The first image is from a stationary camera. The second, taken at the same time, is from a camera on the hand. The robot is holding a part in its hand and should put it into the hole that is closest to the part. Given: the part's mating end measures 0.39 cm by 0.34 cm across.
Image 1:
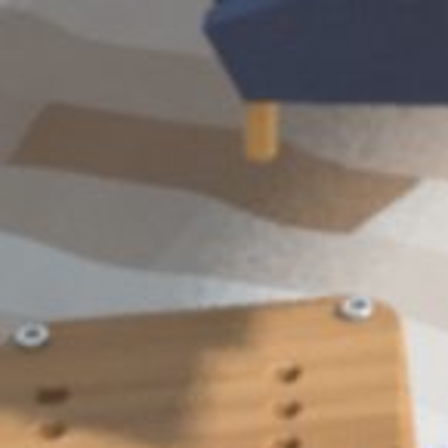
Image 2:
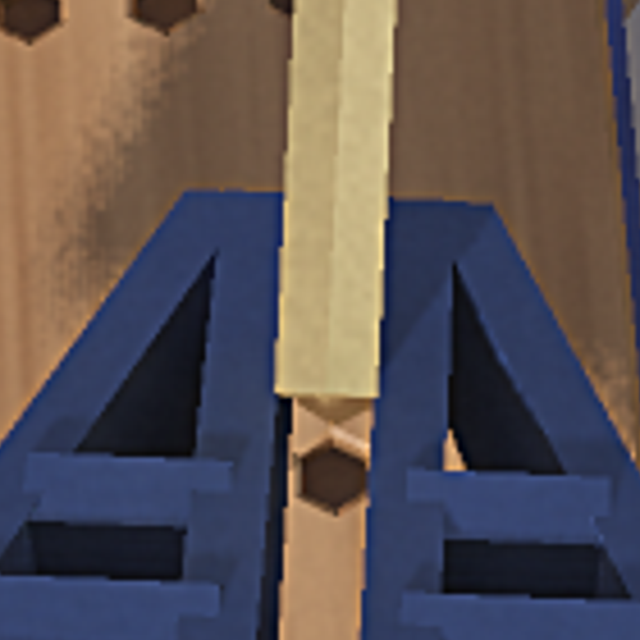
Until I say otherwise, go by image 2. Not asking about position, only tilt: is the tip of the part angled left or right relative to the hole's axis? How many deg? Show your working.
Tip at [336, 385]
30 mm back along its center line: [330, 348]
If it were straight, that would be at [318, 239]
The difference has a component of 13.2 px right
At about 27.67 px/mm, that's 13.2 / 27.67 = 0.5 mm
Its back end leans asin(0.5 / 30) = 1° that way, so its tip points left
So: 1° left
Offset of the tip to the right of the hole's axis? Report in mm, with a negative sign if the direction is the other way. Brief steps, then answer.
Tip at [336, 385], hole at [334, 471]
Gap along the axis ≈ 31.8 mm
Pushed straight in, it lands at [348, 483]
Its miss has a component of 13.7 px right
Scale that way ≈ 17.62 px/mm
Offset = 13.7 / 17.62 = 0.8 mm
So: +0.8
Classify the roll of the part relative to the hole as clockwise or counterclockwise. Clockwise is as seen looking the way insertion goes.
clockwise
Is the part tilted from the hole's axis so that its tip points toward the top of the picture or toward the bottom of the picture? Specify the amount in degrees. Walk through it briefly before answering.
Tip at [336, 385]
30 mm back along its center line: [330, 348]
If it were straight, that would be at [318, 239]
The difference has a component of 107.0 px toward the bottom of the picture
At about 27.05 px/mm, that's 107.0 / 27.05 = 4.0 mm
Its back end leans asin(4.0 / 30) = 8° that way, so its tip points toward the top of the picture
So: 8° up
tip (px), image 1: [260, 154]
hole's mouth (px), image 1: [283, 373]
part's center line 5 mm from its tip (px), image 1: [260, 119]
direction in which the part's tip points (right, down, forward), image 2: [-0.04, 0.06, 1.00]
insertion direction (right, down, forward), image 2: [-0.03, 0.19, 0.98]
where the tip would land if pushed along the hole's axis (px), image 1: [289, 369]
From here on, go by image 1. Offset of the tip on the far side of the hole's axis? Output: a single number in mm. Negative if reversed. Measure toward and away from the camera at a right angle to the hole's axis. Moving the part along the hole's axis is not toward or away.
+0.7
